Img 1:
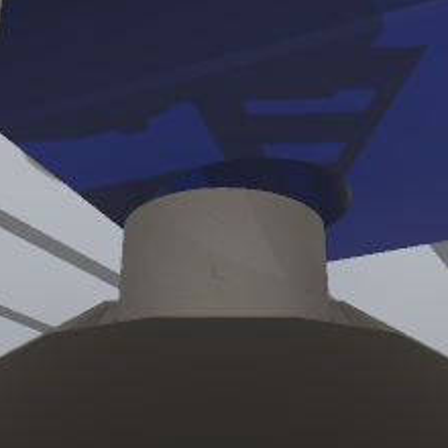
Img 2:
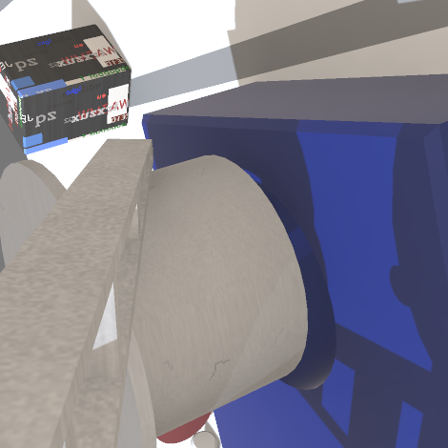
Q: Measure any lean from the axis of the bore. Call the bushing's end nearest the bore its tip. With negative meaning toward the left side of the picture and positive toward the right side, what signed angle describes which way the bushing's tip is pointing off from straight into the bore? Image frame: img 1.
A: +2.2°
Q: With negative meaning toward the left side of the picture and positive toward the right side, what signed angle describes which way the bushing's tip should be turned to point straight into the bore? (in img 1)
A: -2.2°
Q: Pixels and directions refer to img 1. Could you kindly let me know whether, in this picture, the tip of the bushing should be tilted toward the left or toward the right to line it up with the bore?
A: The tip should be tilted toward the left.
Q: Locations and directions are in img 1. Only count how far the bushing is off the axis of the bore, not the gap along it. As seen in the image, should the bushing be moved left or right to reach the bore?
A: Right
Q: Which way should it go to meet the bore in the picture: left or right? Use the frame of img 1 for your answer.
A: Right
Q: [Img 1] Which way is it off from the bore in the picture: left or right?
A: Left
